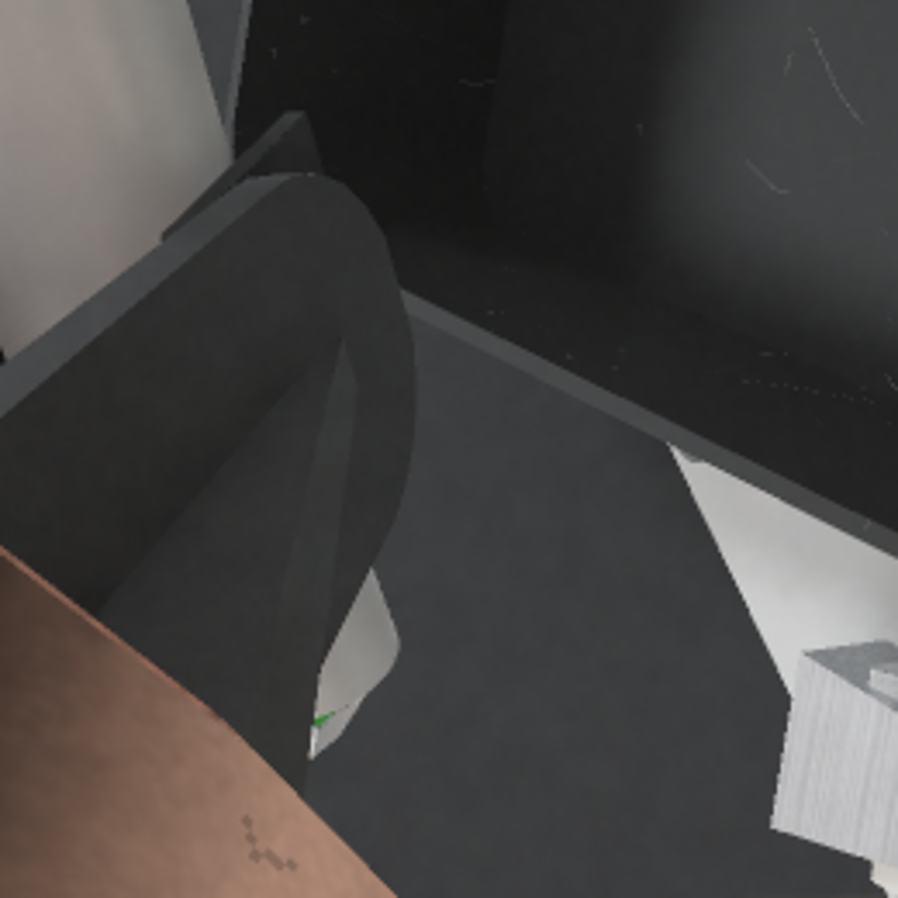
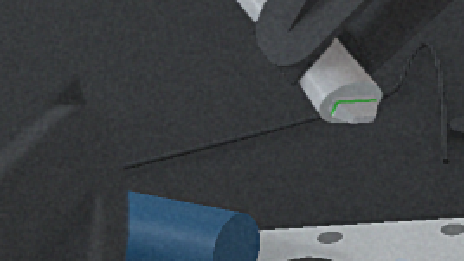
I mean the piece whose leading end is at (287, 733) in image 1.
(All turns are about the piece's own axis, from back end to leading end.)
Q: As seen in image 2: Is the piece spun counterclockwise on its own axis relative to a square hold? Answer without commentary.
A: yes
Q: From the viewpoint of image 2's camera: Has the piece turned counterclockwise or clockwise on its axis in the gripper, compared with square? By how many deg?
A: 24° counterclockwise
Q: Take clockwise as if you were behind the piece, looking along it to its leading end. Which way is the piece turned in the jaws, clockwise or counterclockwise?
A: clockwise
